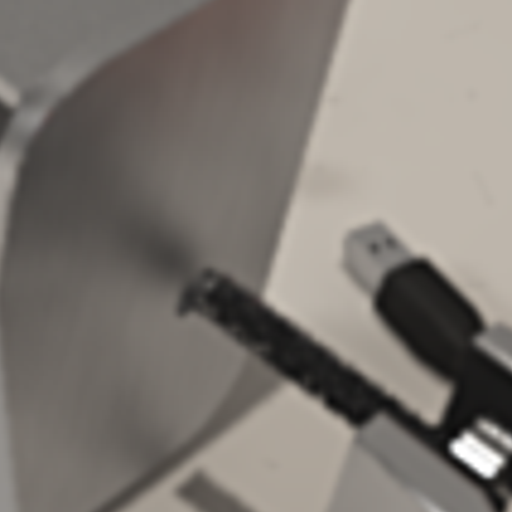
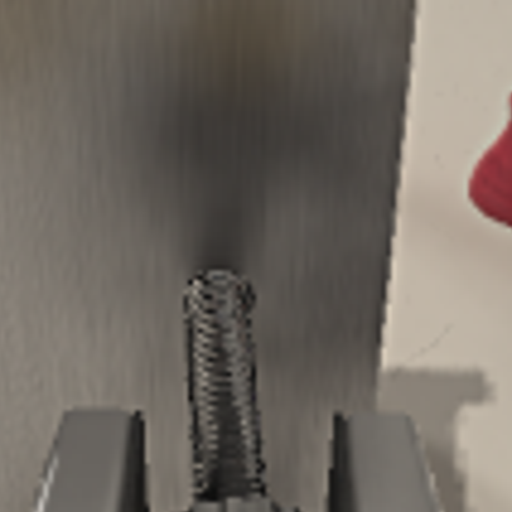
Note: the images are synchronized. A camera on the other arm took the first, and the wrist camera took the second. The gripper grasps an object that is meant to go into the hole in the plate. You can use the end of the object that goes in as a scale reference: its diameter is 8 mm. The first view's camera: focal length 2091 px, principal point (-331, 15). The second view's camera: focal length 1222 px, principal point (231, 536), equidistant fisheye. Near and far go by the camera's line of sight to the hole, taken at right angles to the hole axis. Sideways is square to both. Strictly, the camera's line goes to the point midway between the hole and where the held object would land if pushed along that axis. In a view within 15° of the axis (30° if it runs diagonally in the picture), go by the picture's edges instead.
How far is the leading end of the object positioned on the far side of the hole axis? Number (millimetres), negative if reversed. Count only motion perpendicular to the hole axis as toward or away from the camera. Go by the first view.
-2.5
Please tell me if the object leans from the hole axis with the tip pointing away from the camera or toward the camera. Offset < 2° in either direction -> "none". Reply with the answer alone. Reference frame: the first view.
Toward
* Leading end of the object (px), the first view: (210, 291)
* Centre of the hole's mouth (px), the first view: (195, 292)
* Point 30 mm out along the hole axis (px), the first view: (354, 414)
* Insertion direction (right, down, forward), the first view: [-0.62, -0.51, 0.59]
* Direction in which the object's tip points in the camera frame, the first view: [-0.67, -0.53, 0.52]
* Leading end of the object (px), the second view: (215, 292)
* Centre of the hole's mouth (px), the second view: (219, 298)
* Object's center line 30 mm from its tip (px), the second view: (228, 470)
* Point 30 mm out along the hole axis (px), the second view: (213, 461)
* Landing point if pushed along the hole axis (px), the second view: (215, 280)
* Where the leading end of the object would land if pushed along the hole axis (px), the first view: (197, 280)
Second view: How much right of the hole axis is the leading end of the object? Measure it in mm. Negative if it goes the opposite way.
-0.6
